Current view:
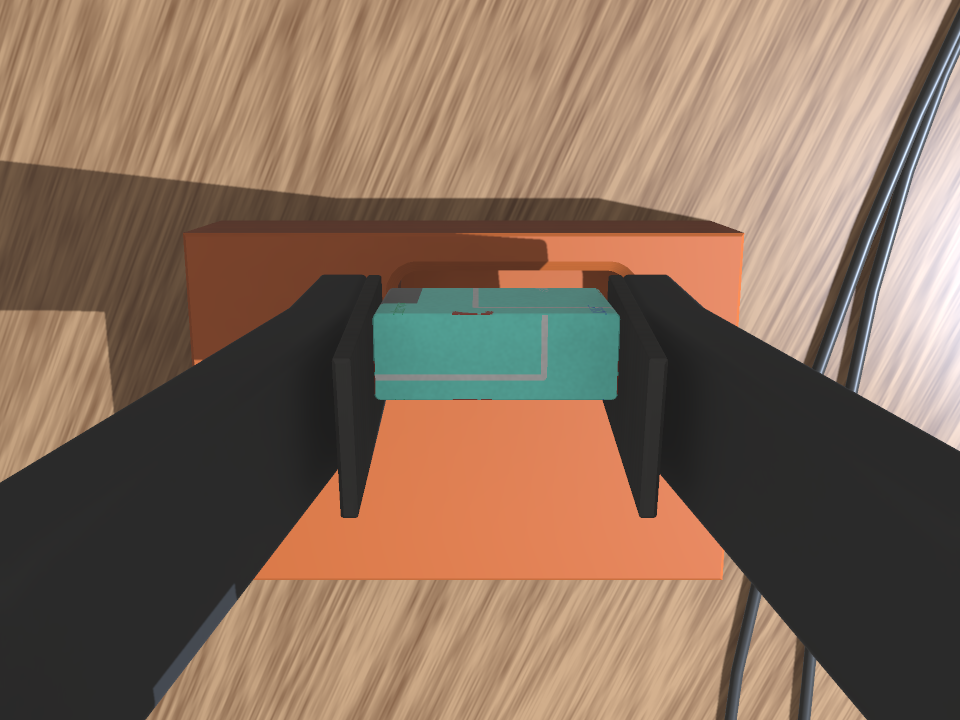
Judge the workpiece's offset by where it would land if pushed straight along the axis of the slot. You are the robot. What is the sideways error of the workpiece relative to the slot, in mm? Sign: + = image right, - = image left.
-3.7 mm
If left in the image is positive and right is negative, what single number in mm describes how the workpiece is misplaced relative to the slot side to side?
+3.7 mm
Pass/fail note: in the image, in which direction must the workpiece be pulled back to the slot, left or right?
Right
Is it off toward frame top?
Yes
